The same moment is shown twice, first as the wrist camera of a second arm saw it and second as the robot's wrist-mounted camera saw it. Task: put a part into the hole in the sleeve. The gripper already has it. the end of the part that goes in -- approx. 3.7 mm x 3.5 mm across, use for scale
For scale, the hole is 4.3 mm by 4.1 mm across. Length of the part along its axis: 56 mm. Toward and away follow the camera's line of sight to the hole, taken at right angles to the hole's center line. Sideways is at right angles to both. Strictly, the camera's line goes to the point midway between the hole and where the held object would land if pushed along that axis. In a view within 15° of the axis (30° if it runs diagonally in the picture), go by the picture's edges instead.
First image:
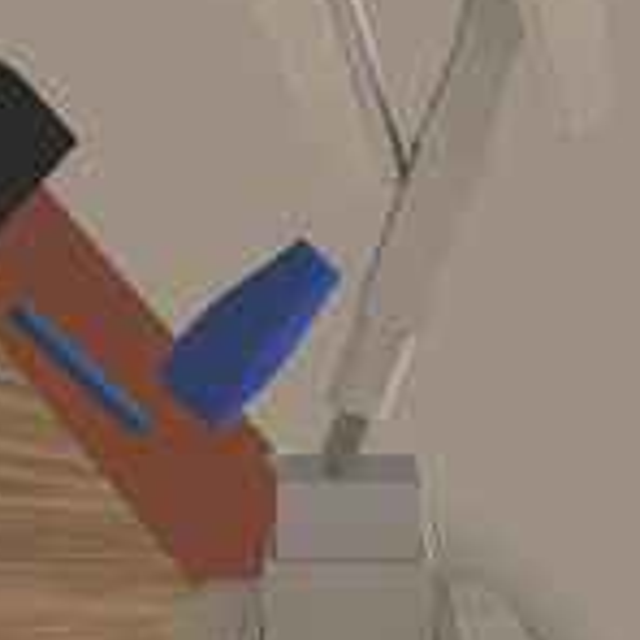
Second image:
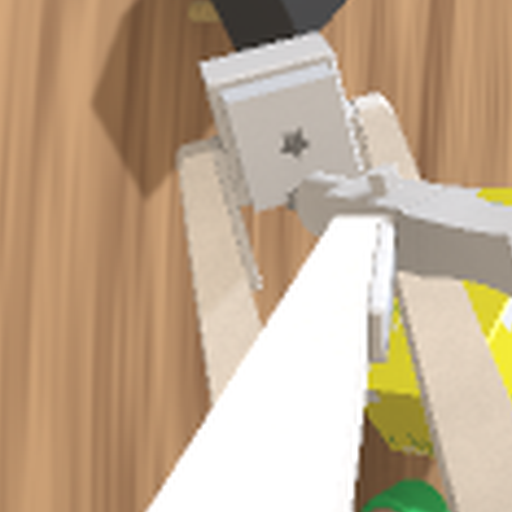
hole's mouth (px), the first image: (348, 467)
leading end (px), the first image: (330, 475)
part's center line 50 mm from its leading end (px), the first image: (491, 29)
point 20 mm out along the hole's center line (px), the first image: (348, 286)
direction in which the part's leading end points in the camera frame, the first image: [-0.34, 0.94, 0.00]
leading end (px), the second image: (295, 198)
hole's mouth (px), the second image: (294, 143)
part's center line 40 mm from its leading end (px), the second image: (460, 237)
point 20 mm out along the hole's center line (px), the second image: (318, 184)
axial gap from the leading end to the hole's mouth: 1 mm
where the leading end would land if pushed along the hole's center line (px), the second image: (294, 197)
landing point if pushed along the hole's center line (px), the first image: (330, 481)
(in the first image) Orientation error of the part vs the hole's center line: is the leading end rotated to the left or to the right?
left
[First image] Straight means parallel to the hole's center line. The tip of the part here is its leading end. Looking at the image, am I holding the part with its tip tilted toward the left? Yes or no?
Yes
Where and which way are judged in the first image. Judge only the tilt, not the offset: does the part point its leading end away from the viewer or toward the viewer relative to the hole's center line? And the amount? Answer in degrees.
toward, 4°
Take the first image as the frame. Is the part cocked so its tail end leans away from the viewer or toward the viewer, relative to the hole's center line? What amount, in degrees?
away, 4°
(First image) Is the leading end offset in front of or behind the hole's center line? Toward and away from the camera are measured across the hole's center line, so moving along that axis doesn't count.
in front
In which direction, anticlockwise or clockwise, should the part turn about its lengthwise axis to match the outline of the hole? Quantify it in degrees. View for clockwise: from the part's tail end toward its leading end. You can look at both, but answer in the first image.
Can't tell exactly from this view: probably between 35° clockwise and 3° anticlockwise. I'd look again from closer, or from another side.
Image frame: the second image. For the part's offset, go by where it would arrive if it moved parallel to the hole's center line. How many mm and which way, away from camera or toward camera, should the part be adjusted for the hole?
7 mm toward the camera.
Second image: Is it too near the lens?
No
